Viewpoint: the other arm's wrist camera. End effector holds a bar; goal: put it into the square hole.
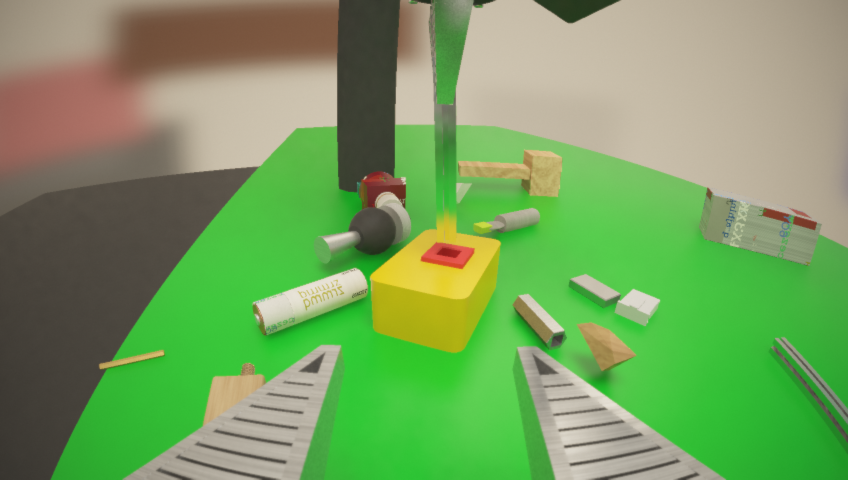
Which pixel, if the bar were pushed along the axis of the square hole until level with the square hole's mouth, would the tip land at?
(446, 253)
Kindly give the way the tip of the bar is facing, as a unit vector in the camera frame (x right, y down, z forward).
[0.03, 0.88, 0.48]
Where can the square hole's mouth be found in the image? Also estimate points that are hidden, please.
(448, 251)
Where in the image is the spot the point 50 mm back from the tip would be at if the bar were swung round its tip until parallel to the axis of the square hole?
(450, 144)
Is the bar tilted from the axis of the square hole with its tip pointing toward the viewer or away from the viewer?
Away
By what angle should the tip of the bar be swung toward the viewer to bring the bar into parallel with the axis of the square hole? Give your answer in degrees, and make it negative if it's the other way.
8
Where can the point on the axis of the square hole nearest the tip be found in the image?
(449, 236)
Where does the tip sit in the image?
(446, 237)
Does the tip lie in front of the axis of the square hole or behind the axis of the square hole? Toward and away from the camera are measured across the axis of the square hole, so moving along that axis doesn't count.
In front
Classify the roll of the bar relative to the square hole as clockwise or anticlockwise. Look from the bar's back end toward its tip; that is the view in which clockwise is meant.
Anticlockwise
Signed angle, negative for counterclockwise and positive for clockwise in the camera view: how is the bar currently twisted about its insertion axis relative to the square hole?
-17°
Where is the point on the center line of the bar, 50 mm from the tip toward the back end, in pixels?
(446, 146)
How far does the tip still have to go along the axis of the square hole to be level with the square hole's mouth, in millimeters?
9.1 mm
